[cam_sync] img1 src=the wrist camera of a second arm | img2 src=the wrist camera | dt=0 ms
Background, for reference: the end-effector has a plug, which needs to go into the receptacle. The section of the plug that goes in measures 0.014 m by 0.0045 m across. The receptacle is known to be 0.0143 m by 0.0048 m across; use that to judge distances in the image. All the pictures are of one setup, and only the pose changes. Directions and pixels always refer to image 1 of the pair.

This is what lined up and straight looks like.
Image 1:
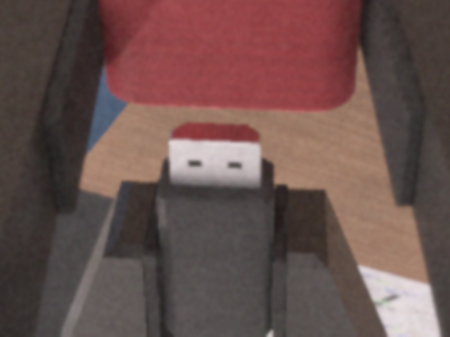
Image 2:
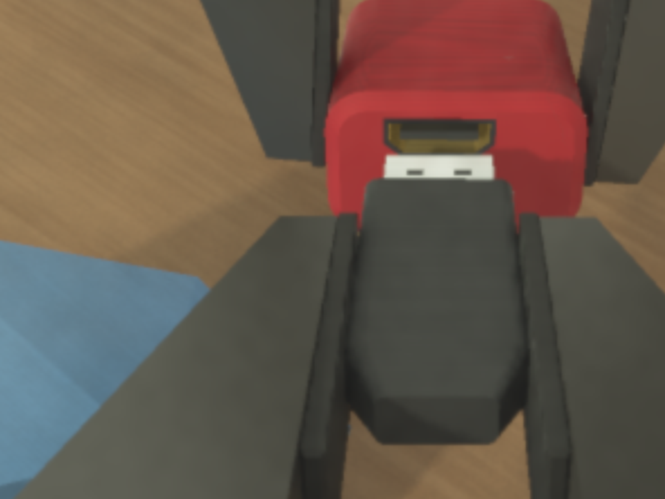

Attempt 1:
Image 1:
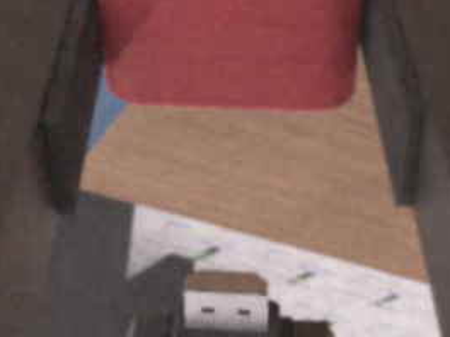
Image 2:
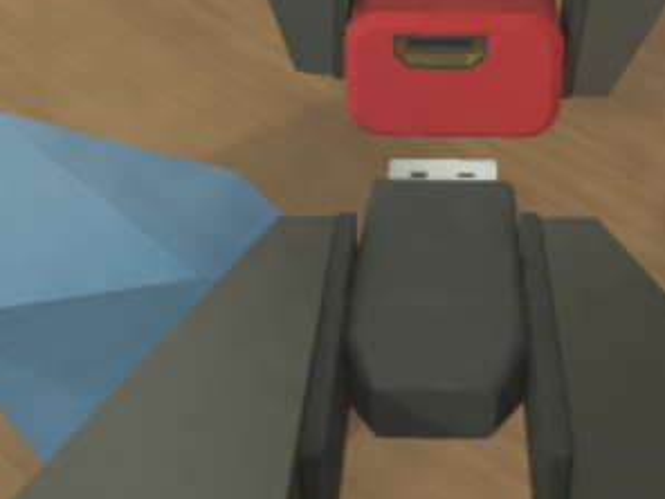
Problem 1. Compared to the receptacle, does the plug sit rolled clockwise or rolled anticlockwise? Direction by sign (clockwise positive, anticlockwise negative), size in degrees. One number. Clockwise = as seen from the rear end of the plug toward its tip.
0
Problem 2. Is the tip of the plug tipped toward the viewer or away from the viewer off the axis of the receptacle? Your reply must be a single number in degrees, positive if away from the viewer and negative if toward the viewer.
2
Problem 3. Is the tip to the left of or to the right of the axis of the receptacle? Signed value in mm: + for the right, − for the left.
1
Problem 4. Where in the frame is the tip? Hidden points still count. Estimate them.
(226, 281)
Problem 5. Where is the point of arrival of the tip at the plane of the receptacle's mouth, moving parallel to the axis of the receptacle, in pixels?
(223, 91)
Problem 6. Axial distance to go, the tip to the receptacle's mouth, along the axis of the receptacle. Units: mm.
40 mm

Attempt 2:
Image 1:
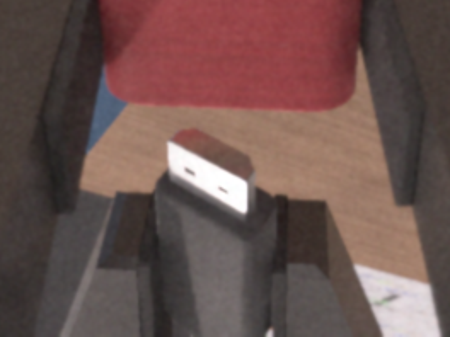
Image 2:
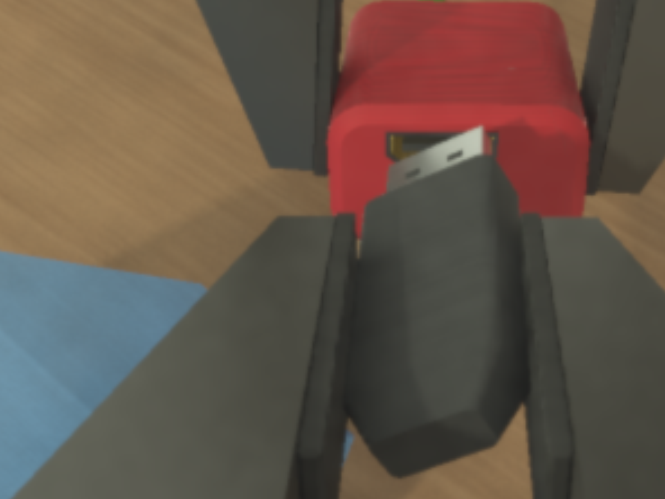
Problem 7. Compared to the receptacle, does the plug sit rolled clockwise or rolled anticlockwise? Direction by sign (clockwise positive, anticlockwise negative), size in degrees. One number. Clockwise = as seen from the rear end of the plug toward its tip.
-29
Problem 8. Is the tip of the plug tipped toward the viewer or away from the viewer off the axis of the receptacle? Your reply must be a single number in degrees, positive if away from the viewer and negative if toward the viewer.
-5
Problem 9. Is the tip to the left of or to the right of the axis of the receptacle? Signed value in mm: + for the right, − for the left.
0
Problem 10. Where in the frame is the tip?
(214, 150)
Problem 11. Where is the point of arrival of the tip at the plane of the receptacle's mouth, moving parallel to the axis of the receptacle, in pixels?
(213, 107)
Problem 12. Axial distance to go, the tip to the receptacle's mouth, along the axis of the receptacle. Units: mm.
8 mm

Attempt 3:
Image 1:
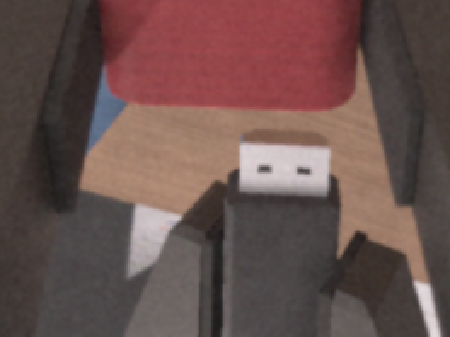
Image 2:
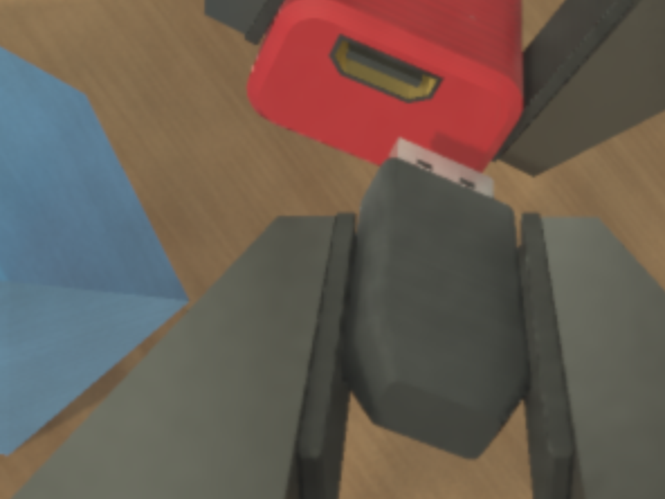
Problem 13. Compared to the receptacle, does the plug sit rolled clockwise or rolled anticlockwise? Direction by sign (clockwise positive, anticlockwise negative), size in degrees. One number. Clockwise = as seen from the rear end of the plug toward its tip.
1
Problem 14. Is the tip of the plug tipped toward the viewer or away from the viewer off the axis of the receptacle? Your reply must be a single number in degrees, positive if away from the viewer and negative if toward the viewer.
9
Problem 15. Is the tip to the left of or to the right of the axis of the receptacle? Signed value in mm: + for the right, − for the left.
11
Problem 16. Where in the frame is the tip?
(285, 137)
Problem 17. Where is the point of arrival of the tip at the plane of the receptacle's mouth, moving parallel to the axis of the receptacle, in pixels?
(286, 78)
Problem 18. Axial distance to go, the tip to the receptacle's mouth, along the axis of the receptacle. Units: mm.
12 mm

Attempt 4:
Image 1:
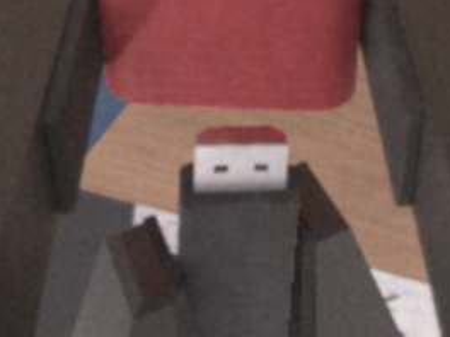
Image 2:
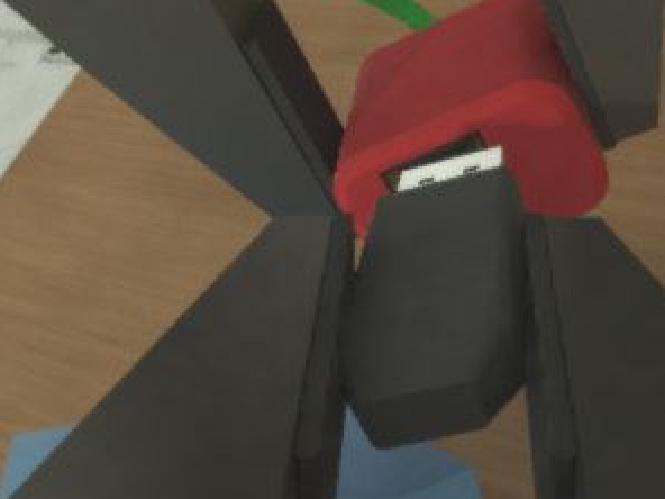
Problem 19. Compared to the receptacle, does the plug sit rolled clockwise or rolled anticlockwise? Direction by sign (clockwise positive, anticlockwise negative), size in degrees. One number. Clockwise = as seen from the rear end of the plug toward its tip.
8
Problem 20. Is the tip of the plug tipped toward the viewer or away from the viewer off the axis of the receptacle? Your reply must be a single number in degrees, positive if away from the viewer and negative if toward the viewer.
2
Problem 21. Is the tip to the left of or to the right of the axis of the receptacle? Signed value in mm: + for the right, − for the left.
4
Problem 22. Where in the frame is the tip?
(241, 135)
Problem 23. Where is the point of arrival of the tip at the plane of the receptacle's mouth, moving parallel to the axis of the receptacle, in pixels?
(240, 98)
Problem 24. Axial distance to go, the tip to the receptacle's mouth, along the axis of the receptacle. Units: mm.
7 mm

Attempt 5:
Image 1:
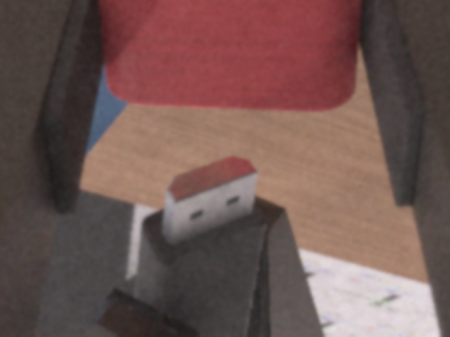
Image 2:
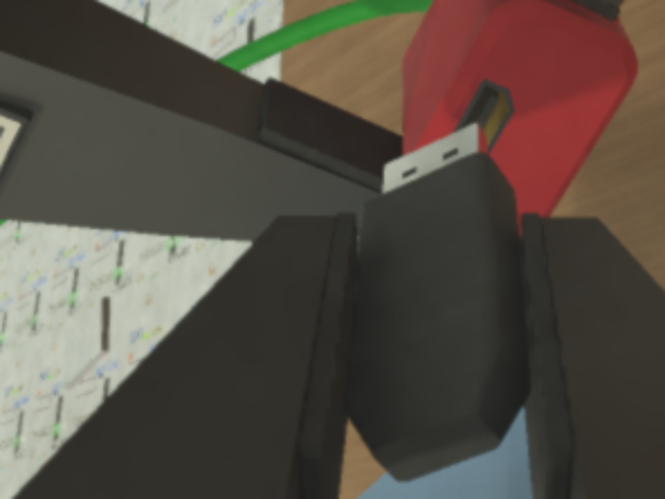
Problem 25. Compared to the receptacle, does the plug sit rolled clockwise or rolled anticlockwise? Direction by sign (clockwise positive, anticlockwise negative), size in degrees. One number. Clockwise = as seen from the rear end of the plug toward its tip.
34
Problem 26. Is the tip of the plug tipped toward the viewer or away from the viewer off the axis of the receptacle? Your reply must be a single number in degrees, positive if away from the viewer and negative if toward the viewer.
-1
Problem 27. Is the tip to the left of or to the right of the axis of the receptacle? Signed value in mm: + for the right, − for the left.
-1
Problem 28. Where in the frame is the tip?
(210, 175)
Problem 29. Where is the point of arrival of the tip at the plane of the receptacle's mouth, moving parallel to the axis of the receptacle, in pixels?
(209, 119)
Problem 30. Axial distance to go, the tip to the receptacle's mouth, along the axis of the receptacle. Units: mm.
11 mm
